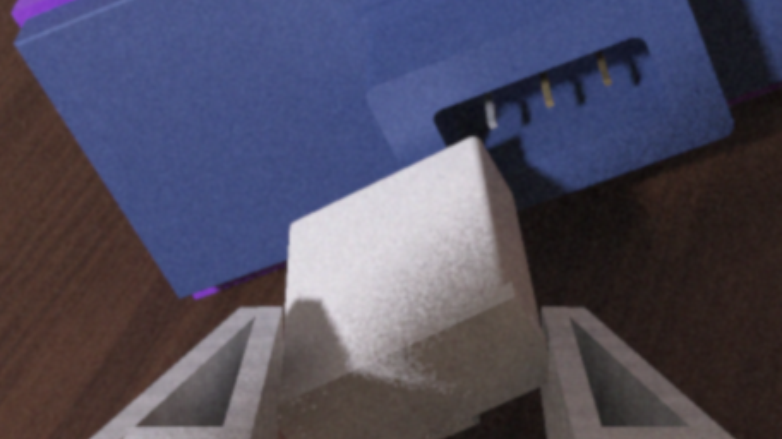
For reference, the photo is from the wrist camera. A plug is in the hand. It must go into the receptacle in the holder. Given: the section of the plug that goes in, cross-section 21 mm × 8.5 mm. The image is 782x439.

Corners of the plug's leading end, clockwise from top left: x=287, y=223, x=476, y=132, x=515, y=197, x=329, y=285
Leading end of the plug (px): x=401, y=210
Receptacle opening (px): x=551, y=111
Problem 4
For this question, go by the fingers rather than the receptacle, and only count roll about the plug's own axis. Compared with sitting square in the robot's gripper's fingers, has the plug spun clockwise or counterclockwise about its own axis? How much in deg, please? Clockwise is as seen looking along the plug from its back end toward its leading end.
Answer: Counterclockwise, 28°
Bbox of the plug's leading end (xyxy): [287, 132, 515, 285]
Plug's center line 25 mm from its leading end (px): x=413, y=380
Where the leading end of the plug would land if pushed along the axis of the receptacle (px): x=401, y=200
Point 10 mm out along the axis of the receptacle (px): x=563, y=170
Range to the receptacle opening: 13.1 cm
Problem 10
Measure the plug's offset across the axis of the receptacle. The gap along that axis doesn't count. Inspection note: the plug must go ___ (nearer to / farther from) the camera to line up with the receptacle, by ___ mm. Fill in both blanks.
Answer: Nearer to, 8.6 mm
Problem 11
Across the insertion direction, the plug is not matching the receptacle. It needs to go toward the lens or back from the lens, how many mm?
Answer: Toward the lens, 8.6 mm.
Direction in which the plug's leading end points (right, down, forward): [-0.05, -0.41, 0.91]
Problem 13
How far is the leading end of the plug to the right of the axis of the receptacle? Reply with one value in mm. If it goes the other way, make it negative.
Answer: -15.6
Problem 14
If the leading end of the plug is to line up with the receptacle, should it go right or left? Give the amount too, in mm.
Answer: Right, 15.6 mm
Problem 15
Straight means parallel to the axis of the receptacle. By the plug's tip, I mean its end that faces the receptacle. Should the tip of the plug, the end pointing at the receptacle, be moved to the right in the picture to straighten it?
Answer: Yes
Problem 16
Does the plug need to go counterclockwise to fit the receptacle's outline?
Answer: No
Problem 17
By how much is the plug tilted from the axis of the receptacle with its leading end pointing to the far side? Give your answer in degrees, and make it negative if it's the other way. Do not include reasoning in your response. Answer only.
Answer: 3
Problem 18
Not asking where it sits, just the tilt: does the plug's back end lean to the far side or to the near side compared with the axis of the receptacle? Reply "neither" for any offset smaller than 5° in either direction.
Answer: neither
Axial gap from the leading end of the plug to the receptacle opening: 1.8 mm
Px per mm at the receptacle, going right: 10.4
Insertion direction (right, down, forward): [-0.02, -0.45, 0.89]
